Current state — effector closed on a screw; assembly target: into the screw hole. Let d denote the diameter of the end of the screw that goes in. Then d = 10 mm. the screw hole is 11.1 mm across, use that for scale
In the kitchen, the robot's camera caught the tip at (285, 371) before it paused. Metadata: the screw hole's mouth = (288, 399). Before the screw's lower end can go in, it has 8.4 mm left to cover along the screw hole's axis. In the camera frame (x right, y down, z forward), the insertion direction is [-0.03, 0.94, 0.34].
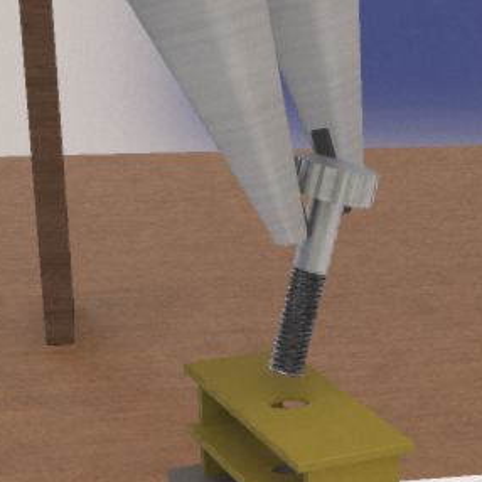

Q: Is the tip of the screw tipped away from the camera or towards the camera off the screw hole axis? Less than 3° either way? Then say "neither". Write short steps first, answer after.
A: If it were straight, the screw would be seen about 71° from end-on
It's seen about 75° from end-on
Its upper end leans 75 - 71 = 4° away from the camera, so its tip points towards the camera
=> towards
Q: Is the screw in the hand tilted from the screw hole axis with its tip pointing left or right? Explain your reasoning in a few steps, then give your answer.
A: Tip at (285, 371)
50 mm back along its center line: (328, 195)
If it were straight, that would be at (281, 192)
The difference has a component of 47.4 px right
At about 3.79 px/mm, that's 47.4 / 3.79 = 12.5 mm
Its upper end leans asin(12.5 / 50) = 14° that way, so its tip points left
=> left
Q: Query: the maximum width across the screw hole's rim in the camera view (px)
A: 40
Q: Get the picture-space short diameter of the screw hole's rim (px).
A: 14
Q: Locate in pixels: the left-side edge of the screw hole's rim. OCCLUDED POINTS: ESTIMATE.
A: (268, 399)
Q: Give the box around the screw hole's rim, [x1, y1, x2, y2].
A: [268, 392, 308, 406]
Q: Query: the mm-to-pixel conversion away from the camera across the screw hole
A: 1.3
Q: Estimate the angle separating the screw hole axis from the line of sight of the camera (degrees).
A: 70
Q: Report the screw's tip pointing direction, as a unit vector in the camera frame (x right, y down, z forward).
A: [-0.27, 0.94, 0.23]
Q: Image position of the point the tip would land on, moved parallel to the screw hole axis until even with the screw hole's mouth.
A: (285, 399)
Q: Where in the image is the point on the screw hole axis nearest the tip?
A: (288, 370)
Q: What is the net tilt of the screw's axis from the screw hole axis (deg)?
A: 15
